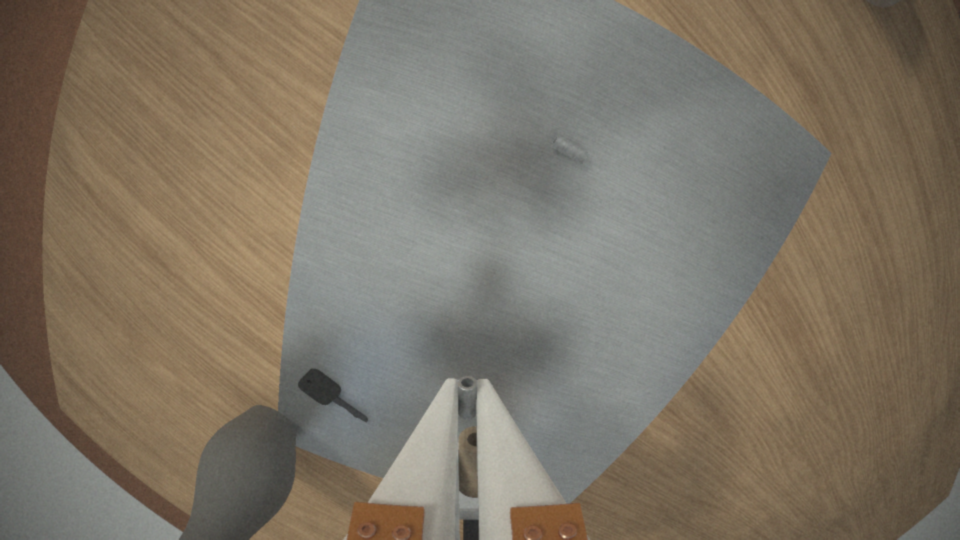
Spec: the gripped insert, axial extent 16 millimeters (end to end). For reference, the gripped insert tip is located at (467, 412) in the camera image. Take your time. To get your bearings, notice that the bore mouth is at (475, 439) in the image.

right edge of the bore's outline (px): (484, 439)
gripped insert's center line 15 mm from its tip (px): (467, 385)
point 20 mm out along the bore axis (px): (476, 408)
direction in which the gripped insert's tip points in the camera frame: [-0.02, 0.85, 0.53]
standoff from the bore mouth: 0.0174 m
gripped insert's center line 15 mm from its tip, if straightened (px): (467, 385)
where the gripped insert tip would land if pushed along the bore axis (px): (467, 439)
